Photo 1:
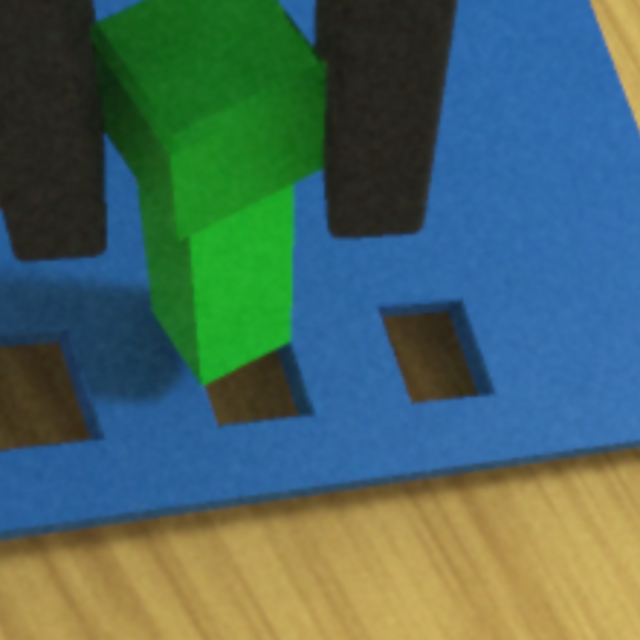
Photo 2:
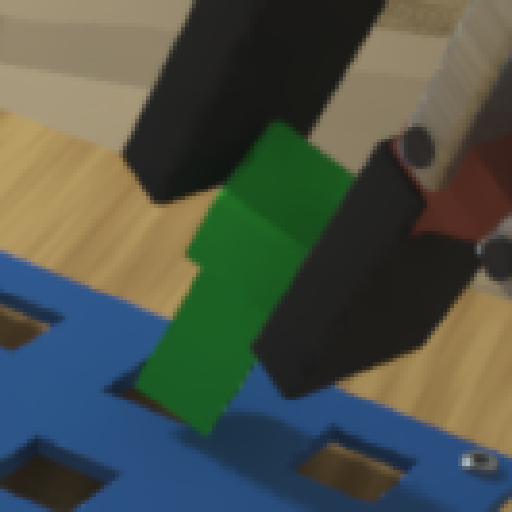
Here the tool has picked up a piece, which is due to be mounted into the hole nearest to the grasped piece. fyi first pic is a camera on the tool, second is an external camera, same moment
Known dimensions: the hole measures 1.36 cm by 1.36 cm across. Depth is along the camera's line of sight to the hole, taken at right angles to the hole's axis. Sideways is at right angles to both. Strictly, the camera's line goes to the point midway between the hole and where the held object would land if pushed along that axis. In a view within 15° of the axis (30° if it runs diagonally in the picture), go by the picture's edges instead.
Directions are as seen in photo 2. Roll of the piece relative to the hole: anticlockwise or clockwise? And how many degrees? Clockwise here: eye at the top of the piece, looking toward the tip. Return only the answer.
anticlockwise, 9.0°

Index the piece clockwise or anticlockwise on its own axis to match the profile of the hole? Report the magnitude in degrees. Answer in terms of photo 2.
clockwise, 9.0°

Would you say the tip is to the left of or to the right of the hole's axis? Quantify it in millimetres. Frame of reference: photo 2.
right, 2.3 mm

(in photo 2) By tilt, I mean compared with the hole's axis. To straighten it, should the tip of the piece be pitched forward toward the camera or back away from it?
The tip should be pitched forward toward the camera.

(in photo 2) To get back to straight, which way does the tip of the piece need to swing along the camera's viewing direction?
Toward the camera

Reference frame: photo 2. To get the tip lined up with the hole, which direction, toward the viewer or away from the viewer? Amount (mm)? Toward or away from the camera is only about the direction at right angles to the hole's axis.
away, 5.1 mm

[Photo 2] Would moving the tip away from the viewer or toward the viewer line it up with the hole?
away

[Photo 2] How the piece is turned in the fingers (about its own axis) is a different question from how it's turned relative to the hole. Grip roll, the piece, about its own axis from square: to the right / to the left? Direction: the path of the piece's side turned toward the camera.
right

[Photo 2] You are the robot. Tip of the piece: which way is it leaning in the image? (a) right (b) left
b

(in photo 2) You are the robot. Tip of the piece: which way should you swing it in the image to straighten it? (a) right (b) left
a
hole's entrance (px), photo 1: x=249, y=367
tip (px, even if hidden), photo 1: x=221, y=330
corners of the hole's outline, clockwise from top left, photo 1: x=183, y=320, x=278, y=313, x=312, y=413, x=218, y=424
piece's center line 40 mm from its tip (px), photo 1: x=207, y=57
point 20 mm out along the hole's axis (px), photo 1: x=331, y=272
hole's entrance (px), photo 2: x=171, y=387
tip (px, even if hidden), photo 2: x=188, y=386
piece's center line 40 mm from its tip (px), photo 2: x=299, y=201
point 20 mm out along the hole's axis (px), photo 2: x=184, y=255
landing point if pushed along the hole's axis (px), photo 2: x=185, y=408
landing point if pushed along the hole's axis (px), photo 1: x=209, y=345

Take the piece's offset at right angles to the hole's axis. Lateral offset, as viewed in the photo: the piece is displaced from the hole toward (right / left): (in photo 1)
Left

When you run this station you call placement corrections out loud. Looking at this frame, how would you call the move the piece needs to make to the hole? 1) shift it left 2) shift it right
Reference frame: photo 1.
2

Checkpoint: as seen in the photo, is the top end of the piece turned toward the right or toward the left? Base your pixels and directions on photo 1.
left

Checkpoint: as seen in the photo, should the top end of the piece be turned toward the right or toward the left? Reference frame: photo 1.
right
